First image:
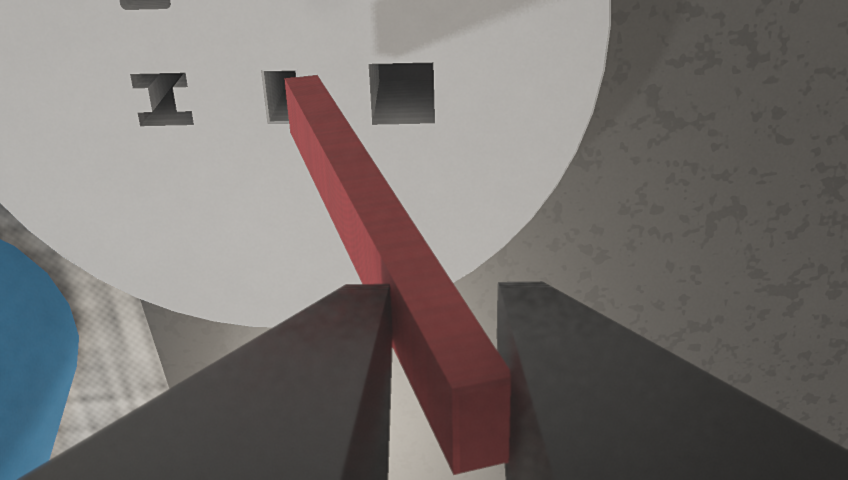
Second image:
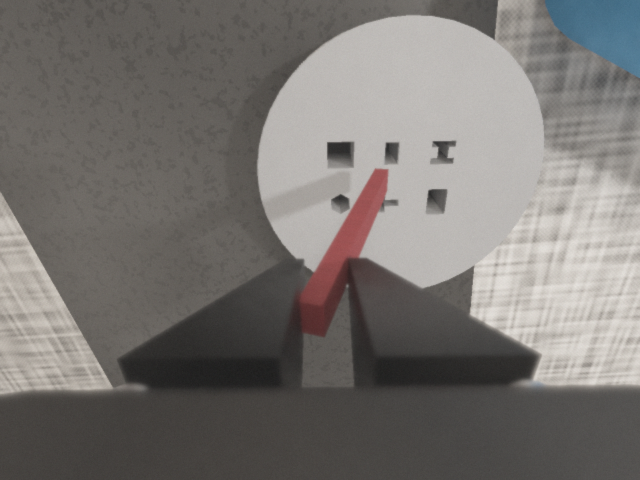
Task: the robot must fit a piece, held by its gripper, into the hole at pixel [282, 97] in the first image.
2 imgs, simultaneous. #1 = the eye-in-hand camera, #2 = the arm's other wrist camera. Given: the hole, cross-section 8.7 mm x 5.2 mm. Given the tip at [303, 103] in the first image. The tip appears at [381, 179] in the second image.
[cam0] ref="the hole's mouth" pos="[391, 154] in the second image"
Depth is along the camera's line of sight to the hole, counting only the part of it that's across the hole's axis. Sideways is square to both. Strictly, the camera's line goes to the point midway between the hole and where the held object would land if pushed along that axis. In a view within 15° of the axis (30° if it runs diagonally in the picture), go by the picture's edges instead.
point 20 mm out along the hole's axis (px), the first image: [261, 144]
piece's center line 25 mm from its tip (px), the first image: [339, 167]
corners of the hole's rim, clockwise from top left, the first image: [263, 71], [295, 71], [300, 121], [269, 122]
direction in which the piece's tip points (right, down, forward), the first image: [-0.29, -0.44, 0.85]
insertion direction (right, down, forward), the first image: [0.01, -0.48, 0.88]
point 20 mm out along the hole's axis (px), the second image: [401, 170]
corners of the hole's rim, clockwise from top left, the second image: [385, 142], [399, 142], [397, 164], [384, 165]
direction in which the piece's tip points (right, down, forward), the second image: [0.31, -0.47, 0.83]
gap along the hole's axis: 15.8 mm
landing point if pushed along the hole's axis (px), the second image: [375, 166]
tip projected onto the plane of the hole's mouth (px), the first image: [315, 68]
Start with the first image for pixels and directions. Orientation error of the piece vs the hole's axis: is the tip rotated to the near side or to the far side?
far side
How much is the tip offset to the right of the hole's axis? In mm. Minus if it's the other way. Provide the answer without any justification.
3.3
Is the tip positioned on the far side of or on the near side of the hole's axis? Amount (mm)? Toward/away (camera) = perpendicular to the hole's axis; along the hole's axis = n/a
6.8 mm to the near side
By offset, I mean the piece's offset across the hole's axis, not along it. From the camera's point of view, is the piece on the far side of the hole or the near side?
The near side
